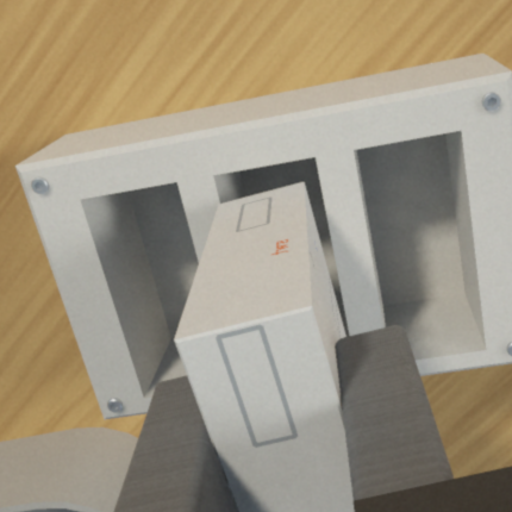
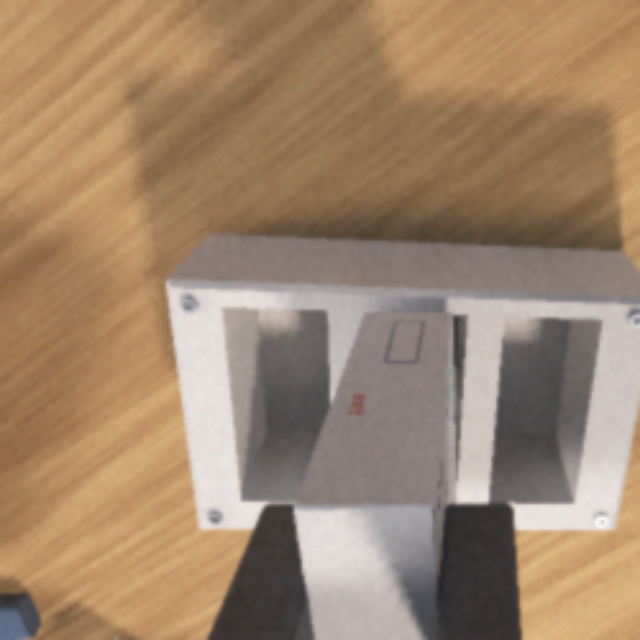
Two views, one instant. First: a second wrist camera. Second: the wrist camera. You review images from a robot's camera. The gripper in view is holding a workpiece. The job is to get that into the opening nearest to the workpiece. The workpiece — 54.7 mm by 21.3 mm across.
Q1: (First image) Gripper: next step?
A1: Tilt the workpiece's rear end 3° to the left, pivoting on its leading end. Twist it 4° clockwise, as seen from its rear end. Shift the workpiece 1.4 mm to the left and 3.4 mm toward the viewer. Then slide it straight in.
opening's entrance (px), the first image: (288,276)
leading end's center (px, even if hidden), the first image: (290,293)
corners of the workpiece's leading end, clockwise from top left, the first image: (221,205), (302,183), (354,374), (280,391)
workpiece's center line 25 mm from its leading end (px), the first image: (290,338)
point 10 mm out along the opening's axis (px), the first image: (285,293)
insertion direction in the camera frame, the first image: [0.06, -0.39, 0.92]
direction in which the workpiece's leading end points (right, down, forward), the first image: [0.00, -0.37, 0.93]
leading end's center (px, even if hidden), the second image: (413,407)
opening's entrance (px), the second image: (414,414)
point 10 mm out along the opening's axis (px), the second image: (413,435)
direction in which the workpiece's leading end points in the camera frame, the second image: [-0.01, -0.44, 0.90]
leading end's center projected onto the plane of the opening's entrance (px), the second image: (413,402)
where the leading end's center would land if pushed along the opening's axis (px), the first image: (291,289)
